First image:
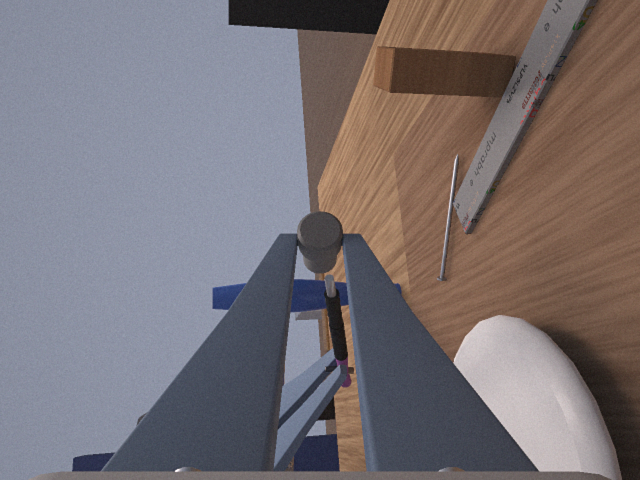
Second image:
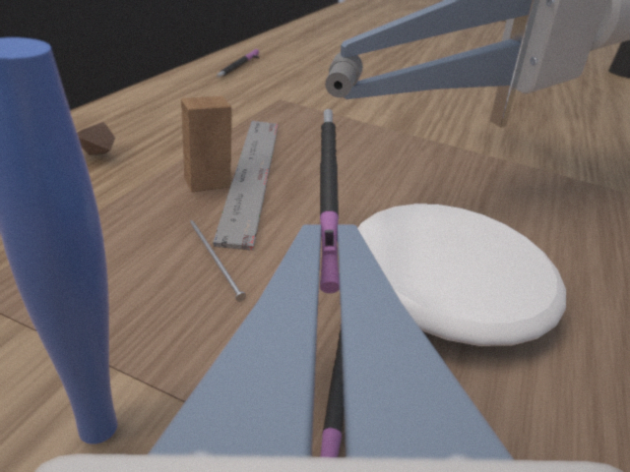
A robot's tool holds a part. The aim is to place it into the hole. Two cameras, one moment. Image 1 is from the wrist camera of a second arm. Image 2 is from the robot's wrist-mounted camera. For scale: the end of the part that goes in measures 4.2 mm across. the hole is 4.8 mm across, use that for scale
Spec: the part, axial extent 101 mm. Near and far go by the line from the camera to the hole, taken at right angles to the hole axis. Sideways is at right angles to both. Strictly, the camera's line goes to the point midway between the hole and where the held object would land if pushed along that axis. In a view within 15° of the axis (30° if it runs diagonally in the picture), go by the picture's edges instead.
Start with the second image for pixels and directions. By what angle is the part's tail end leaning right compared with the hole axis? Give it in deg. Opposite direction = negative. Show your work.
Tip at (328, 112)
50 mm back along its center line: (328, 184)
If it were straight, that would be at (298, 172)
The difference has a component of 32.6 px right
At about 2.48 px/mm, that's 32.6 / 2.48 = 13.1 mm
Its tail end leans asin(13.1 / 50) = 15° that way, so its tip points left
So: 15
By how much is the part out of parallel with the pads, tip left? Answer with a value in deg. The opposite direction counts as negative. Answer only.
1
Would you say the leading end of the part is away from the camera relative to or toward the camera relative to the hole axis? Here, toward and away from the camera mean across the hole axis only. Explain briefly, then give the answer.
The second image: tip at (328, 112), hole at (338, 85)
The first image: tip at (329, 278), hole at (320, 258)
Let g be the gap along the axis, d the offset away from the second image's camera, and s the offset to the right in the second image
s ≈ 1.6 mm
In the second image it looks 13.0 mm out along the axis: 0.48 g + 0.88 d - 0.01 s = 13.0
In the first image it looks 8.6 mm out along the axis: 0.42 g - 0.37 d + 0.83 s = 8.6
Solving: g = 20.5 mm, d = 3.6 mm
So: away
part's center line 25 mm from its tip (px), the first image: (334, 309)
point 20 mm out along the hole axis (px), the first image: (320, 277)
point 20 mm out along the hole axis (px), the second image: (328, 104)
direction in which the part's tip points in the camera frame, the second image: [0.01, -0.75, 0.66]
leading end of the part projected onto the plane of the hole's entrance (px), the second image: (337, 92)
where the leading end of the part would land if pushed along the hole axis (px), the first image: (330, 258)
